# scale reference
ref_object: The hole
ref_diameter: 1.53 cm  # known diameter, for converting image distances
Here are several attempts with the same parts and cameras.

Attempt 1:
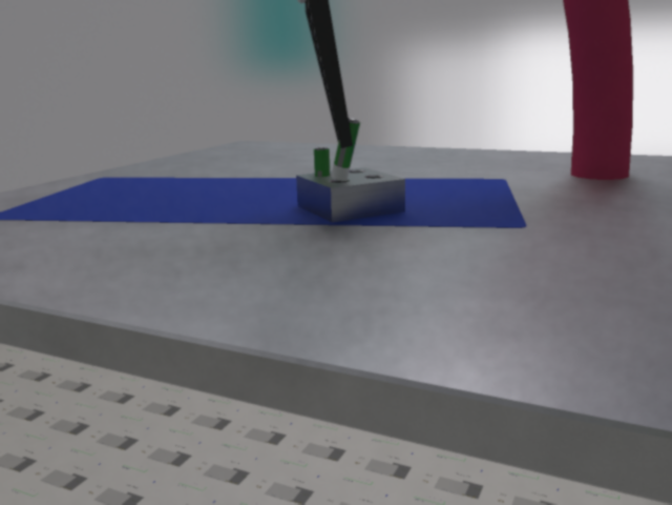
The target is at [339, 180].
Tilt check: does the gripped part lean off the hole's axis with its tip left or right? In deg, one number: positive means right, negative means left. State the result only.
-14
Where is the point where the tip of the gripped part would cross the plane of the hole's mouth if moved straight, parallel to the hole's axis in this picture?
[339, 180]

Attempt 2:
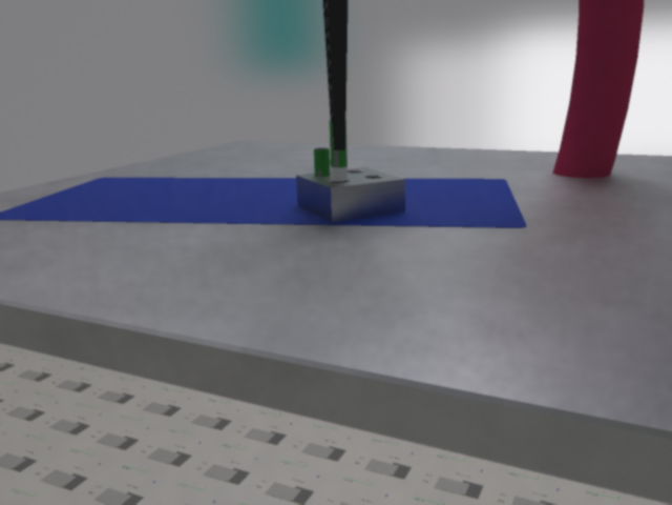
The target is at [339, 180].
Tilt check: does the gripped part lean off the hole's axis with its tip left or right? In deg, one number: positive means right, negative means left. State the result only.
0
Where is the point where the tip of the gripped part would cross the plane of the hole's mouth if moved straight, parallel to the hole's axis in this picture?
[339, 180]

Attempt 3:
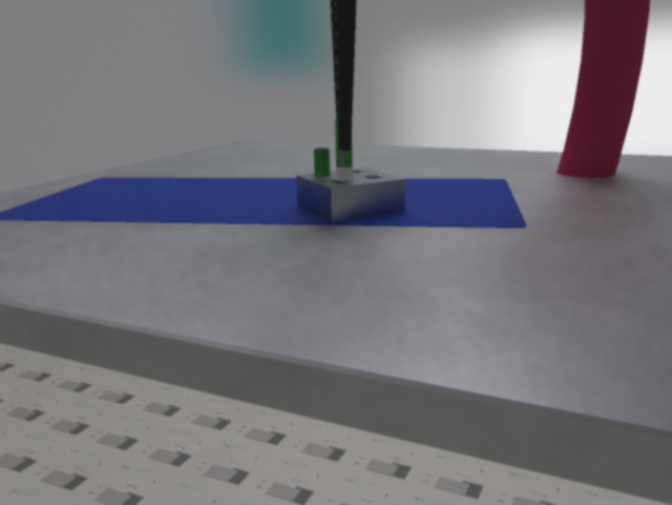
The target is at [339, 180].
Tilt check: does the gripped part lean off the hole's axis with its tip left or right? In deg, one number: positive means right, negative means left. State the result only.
0
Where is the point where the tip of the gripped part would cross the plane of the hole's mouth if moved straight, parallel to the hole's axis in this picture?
[344, 180]

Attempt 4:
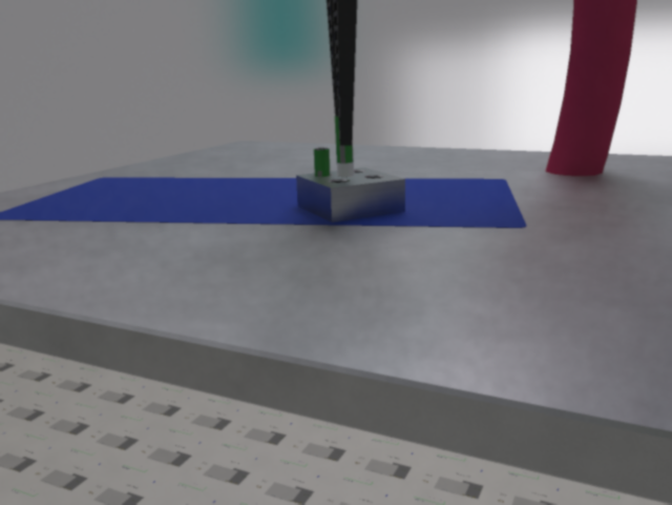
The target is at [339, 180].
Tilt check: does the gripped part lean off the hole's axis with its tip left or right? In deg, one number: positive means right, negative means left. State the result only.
1
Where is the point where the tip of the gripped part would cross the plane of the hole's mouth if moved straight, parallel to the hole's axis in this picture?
[345, 180]

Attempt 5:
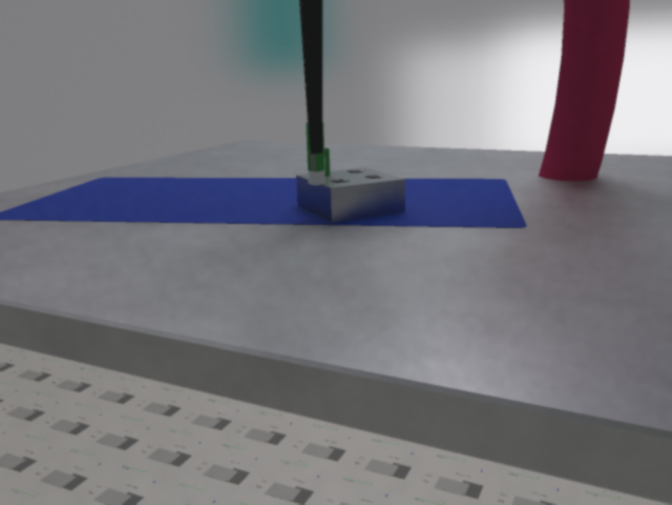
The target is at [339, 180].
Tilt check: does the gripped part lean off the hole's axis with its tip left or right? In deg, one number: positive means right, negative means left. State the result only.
-1
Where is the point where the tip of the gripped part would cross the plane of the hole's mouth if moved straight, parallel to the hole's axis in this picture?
[316, 183]
